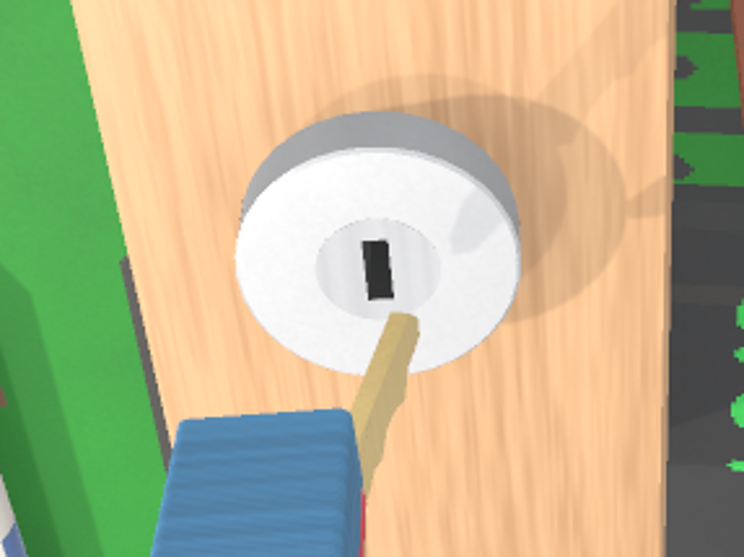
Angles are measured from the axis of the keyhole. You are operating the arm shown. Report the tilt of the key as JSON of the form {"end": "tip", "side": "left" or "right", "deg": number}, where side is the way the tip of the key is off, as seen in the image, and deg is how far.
{"end": "tip", "side": "right", "deg": 11}

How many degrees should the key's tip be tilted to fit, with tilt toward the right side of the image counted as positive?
-11°

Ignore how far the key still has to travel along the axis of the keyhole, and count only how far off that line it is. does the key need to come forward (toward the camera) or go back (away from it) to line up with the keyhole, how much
forward, 1 mm

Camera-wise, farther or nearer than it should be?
Farther

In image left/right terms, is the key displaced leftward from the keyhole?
No

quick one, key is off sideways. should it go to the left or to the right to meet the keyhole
to the left

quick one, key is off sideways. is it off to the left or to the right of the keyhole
to the right

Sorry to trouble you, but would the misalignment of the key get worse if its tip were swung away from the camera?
Yes

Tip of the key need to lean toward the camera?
Yes

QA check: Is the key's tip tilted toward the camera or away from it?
The tip is tilted 6° away from the camera.
